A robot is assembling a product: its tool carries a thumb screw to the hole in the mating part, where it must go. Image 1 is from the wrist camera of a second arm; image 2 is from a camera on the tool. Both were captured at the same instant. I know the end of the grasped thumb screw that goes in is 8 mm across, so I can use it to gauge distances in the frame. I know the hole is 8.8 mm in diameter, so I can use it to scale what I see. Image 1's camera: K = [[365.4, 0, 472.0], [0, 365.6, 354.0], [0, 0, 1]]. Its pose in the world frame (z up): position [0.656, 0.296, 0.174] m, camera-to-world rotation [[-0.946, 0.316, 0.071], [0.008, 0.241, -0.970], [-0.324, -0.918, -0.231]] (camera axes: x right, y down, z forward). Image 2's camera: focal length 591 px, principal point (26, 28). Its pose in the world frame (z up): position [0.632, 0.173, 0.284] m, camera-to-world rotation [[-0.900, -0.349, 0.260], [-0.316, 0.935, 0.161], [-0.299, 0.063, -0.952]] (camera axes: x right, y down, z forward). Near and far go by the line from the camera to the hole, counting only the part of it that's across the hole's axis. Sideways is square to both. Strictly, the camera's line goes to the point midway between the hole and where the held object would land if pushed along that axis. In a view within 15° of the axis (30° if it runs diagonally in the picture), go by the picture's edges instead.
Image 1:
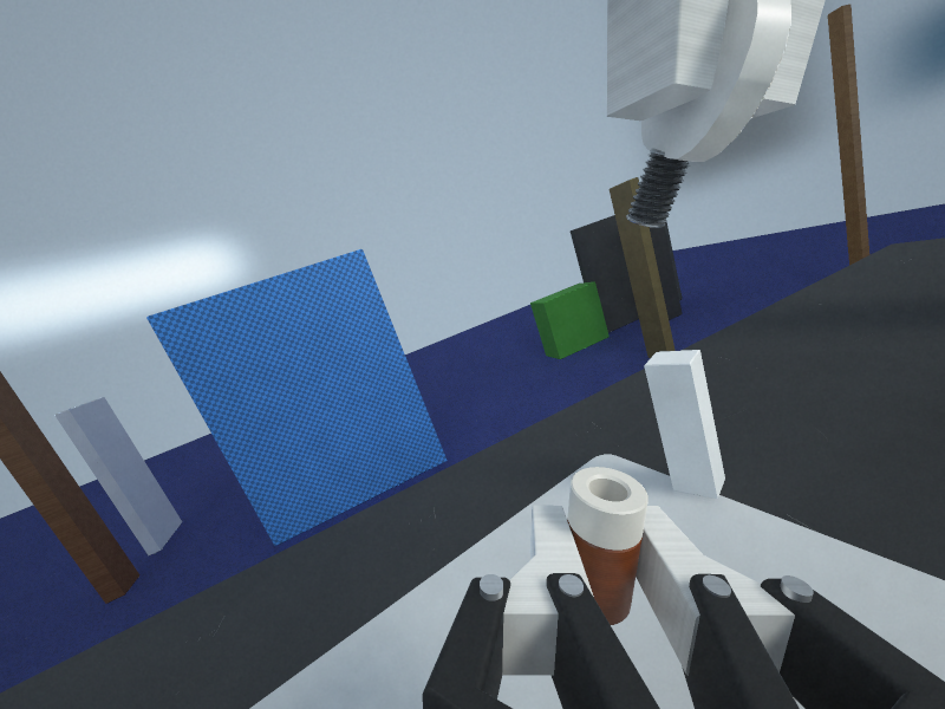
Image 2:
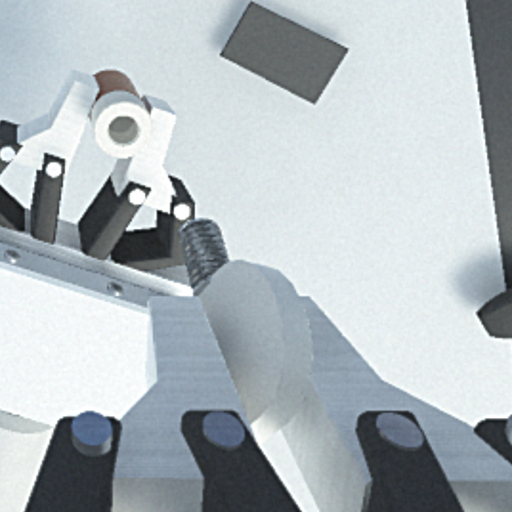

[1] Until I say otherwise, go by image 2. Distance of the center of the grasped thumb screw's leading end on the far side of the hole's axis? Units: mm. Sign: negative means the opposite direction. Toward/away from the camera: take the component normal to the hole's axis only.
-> -2
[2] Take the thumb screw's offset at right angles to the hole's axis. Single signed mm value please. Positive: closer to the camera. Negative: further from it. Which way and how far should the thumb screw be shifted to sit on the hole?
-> -2
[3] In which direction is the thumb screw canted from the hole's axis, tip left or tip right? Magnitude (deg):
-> Right, 9°
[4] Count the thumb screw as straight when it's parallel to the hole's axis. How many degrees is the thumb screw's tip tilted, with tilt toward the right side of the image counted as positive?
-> 9°
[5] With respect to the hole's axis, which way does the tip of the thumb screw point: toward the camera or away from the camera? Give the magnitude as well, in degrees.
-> Toward, 19°
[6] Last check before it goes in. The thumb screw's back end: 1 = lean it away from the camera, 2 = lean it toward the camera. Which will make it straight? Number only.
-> 2
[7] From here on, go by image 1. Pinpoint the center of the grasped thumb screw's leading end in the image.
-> (644, 221)
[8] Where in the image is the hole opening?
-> (608, 487)
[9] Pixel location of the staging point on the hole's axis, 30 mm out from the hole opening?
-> (622, 367)
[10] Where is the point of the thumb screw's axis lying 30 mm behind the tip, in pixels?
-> (719, 28)
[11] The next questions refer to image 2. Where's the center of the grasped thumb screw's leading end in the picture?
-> (198, 230)
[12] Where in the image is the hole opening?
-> (123, 130)
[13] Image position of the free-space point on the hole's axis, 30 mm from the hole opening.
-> (142, 178)
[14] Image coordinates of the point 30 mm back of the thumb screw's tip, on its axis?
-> (245, 402)
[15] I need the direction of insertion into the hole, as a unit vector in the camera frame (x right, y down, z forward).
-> [0.01, -0.22, 0.98]
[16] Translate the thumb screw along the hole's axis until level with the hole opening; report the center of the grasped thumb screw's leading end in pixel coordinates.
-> (141, 116)
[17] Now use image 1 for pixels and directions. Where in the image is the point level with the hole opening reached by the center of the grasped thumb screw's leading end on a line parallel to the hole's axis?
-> (613, 472)
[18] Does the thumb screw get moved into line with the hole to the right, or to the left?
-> left
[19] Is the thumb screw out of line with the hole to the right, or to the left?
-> right
